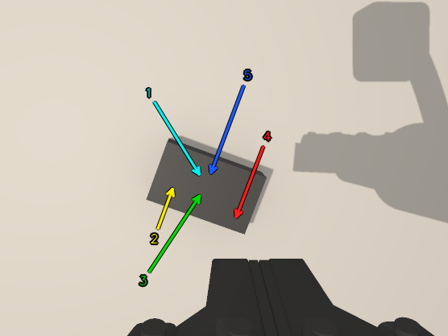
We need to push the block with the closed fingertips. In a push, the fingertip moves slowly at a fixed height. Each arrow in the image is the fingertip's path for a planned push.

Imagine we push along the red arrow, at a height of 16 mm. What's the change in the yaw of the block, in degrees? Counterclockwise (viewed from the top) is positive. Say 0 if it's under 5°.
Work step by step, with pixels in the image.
The push goes from [263, 146] to [236, 216].
In the image, it goes mostly down.
The center of mass is at [205, 185].
The push's line passes right of the center of mass.
Pushing down, right of the center of mass, turns it clockwise.
Answer: -54
